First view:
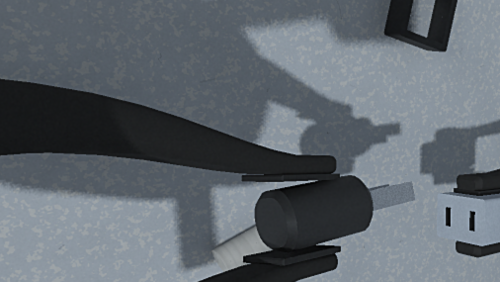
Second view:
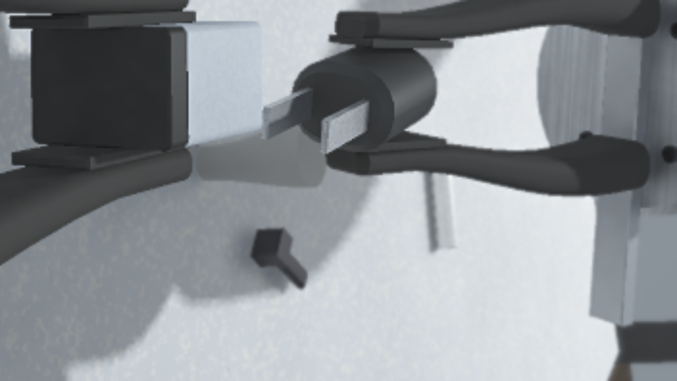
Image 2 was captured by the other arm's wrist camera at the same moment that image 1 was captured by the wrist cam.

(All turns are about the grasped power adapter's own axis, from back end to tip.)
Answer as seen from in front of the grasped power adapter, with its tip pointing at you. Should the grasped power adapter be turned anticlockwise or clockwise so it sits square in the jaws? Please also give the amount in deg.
anticlockwise, 5°

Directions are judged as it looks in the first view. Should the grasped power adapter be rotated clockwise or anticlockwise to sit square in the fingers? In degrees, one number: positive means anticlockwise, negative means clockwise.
-5

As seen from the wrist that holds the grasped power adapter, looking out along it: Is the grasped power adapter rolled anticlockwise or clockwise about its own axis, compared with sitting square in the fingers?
anticlockwise

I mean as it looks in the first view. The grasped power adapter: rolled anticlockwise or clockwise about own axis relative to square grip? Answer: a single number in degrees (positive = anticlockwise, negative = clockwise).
5

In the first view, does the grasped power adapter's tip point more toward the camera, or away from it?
away
